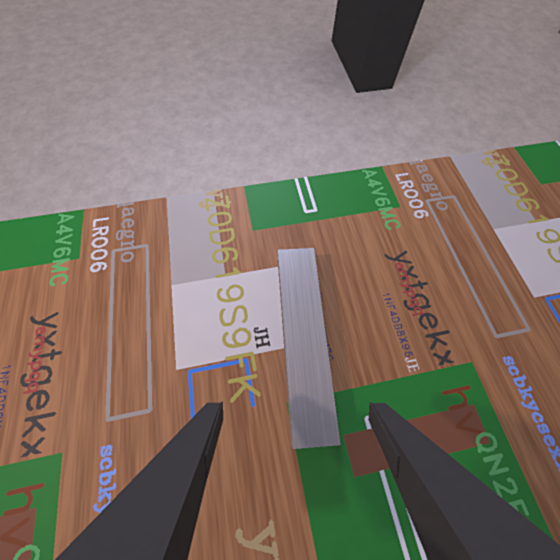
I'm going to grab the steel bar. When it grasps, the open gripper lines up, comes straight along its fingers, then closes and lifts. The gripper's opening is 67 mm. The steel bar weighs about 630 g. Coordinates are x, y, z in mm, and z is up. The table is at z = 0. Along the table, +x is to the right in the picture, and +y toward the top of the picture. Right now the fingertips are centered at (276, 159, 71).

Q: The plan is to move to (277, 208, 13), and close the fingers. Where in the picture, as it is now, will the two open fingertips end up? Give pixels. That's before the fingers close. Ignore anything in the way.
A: (242, 333) and (336, 334)

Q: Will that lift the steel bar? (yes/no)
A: yes

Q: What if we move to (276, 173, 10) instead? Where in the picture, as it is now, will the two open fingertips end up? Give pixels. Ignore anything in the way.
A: (239, 387) and (339, 387)

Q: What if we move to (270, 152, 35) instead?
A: (221, 423) and (340, 423)

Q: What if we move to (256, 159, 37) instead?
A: (196, 410) and (315, 410)

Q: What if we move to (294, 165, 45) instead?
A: (264, 397) and (385, 397)

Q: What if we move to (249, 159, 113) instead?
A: (118, 410) and (323, 411)

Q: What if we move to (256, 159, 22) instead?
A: (203, 410) and (313, 410)

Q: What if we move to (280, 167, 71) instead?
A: (233, 390) and (374, 390)

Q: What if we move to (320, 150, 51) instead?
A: (314, 428) and (444, 429)
